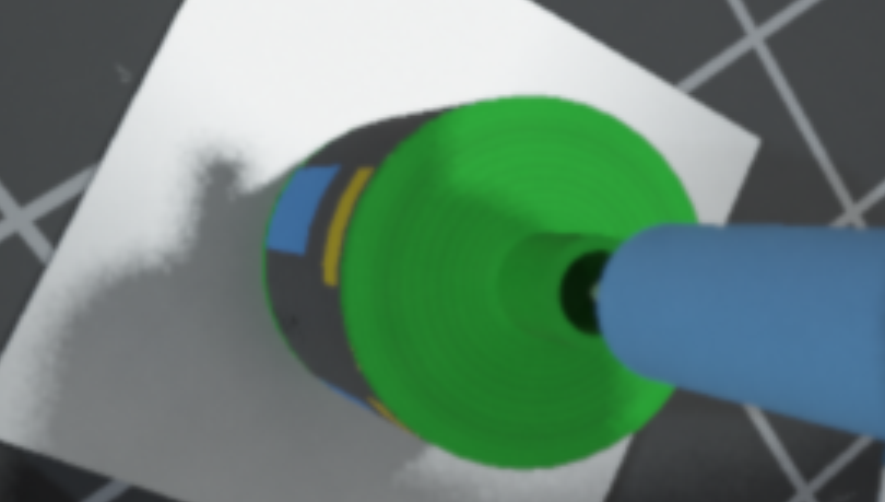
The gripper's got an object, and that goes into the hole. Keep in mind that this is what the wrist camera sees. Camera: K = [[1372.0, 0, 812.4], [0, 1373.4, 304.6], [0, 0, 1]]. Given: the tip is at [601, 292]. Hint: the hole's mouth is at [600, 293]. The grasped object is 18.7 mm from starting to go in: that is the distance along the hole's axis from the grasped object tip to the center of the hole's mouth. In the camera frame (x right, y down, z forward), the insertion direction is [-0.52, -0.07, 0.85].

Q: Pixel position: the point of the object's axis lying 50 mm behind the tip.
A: [835, 325]
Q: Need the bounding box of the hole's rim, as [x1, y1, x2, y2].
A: [558, 249, 640, 336]
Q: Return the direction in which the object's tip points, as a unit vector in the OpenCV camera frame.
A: [-0.52, -0.06, 0.85]
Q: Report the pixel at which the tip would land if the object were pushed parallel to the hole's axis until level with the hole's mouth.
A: [543, 283]
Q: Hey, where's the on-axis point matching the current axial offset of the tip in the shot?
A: [661, 303]
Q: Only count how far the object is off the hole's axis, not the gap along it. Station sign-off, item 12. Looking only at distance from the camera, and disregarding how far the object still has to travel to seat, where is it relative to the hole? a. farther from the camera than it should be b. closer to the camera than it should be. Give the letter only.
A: b
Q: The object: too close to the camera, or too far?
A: Too close
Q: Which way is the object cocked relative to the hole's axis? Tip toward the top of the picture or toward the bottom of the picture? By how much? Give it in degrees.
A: 0°
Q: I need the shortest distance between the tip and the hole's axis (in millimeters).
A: 7.7 mm
